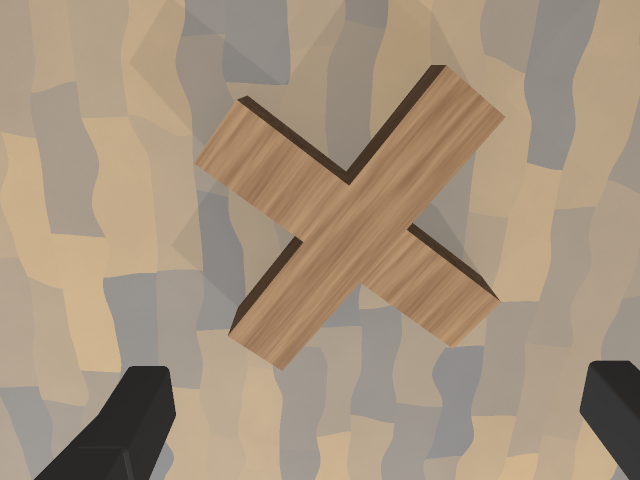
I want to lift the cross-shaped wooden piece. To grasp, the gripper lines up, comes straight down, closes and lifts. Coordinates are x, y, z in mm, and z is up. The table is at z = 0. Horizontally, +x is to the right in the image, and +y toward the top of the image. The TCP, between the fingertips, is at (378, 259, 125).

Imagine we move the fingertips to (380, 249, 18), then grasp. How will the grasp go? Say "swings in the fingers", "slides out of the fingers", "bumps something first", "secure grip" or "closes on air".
secure grip

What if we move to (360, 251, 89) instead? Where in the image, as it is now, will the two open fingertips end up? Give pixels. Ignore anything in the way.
(150, 335) and (451, 331)

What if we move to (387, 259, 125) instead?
(218, 391) and (628, 387)

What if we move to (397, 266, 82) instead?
(279, 276) and (579, 271)

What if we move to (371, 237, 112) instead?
(171, 430) and (512, 427)

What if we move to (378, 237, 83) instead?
(220, 364) and (500, 361)
